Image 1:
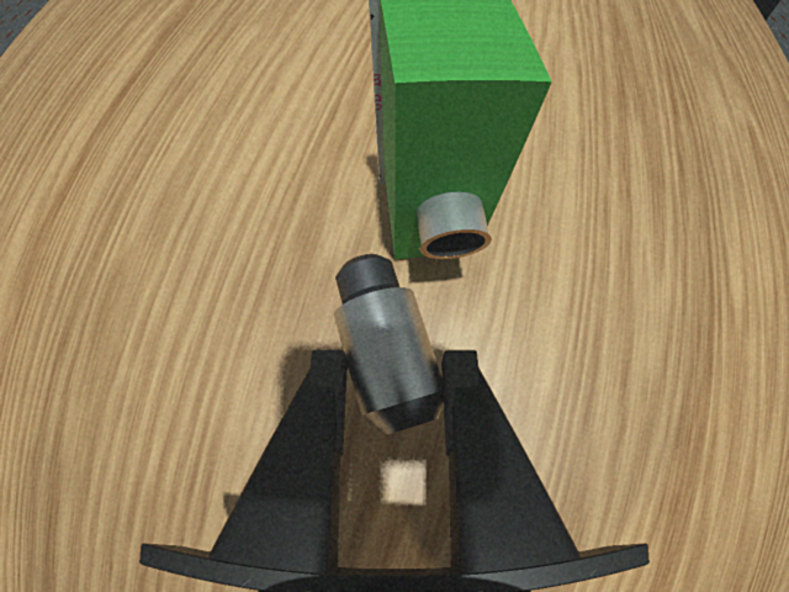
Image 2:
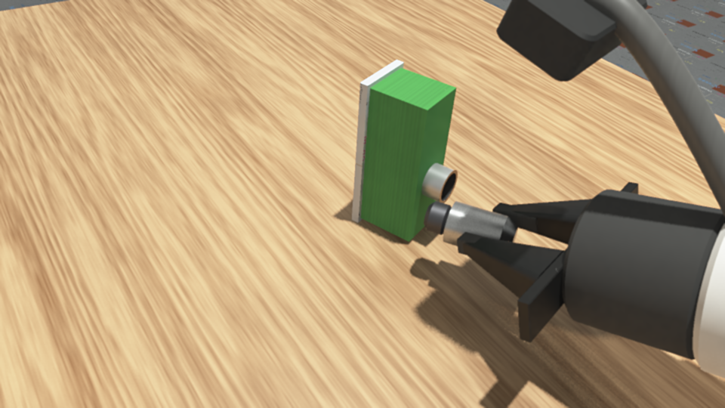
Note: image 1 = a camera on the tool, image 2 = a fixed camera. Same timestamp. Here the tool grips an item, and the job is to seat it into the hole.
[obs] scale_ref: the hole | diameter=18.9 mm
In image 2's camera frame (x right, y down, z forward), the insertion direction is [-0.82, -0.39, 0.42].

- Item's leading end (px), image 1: (361, 263)
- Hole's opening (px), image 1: (456, 245)
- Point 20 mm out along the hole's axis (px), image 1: (466, 306)
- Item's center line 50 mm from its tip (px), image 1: (409, 421)
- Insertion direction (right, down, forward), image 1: [-0.11, -0.95, 0.28]
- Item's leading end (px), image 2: (427, 214)
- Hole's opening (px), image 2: (448, 187)
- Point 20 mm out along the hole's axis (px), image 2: (477, 199)
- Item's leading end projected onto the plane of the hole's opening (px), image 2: (424, 212)
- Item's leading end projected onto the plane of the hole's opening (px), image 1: (361, 256)
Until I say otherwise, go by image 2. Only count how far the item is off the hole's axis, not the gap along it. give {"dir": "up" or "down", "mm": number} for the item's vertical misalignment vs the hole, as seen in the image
{"dir": "down", "mm": 20.4}
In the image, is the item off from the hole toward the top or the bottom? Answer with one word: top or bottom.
bottom
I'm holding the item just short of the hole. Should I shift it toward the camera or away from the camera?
I should shift it away from the camera.
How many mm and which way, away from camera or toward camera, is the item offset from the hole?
22.1 mm toward the camera.
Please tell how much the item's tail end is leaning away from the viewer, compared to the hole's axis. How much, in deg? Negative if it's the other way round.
+7.7
